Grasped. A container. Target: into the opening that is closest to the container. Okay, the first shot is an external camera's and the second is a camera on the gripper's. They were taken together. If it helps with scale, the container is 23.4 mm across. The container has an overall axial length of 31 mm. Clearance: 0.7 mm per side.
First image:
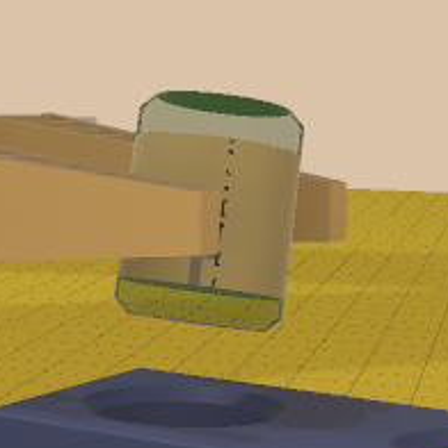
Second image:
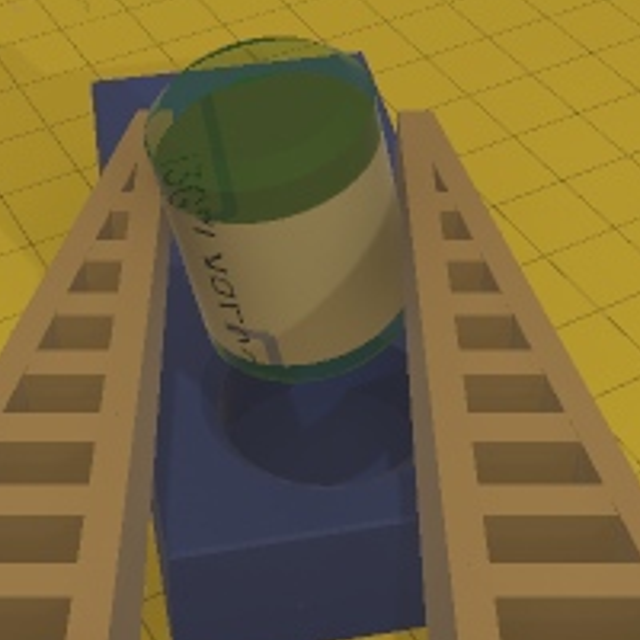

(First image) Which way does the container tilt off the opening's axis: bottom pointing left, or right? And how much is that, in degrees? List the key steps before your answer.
Bottom at (195, 322)
30 mm back along its center line: (222, 111)
If it were straight, that would be at (200, 107)
The difference has a component of 22.0 px right
At about 7.16 px/mm, that's 22.0 / 7.16 = 3.1 mm
Its back end leans asin(3.1 / 30) = 6° that way, so its bottom points left
So: 6° left
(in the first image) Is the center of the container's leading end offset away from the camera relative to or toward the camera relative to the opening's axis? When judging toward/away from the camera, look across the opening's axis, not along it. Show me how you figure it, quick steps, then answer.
The first image: bottom at (195, 322), opening at (183, 405)
The second image: bottom at (313, 312), opening at (325, 389)
Let g be the gap along the axis, d the offset away from the first image's camera, and s the offset to the right in the first image
s ≈ 1.5 mm
In the first image it looks 11.4 mm out along the axis: 0.98 g + 0.2 d = 11.4
In the second image it looks -1.5 mm across the axis (right is positive): -0.74 d - 0.67 s = -1.5
Solving: g = 11.5 mm, d = 0.7 mm
So: away
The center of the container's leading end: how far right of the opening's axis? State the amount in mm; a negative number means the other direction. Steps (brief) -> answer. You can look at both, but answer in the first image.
Bottom at (195, 322), opening at (183, 405)
Gap along the axis ≈ 11.5 mm
Pushed straight in, it lands at (193, 404)
Its miss has a component of 10.8 px right
Scale that way ≈ 7.22 px/mm
Offset = 10.8 / 7.22 = 1.5 mm
So: 1.5
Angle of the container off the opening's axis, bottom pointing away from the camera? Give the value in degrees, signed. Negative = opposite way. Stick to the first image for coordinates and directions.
-10
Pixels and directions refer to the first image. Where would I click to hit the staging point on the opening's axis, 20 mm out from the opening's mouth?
(186, 261)
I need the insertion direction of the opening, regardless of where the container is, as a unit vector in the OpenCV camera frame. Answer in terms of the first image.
[-0.02, 1.00, 0.01]
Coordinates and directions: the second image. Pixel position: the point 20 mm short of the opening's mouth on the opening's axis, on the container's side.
(328, 259)
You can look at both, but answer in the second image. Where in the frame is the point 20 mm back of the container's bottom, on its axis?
(276, 179)
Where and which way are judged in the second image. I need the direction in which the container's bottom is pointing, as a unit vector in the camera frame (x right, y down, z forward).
[0.20, 0.76, 0.62]
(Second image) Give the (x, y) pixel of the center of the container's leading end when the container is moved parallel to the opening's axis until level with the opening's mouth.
(312, 385)
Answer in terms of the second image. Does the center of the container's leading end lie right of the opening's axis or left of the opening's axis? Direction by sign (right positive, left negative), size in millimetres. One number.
-1.5
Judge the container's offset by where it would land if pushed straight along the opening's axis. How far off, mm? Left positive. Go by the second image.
1.5 mm
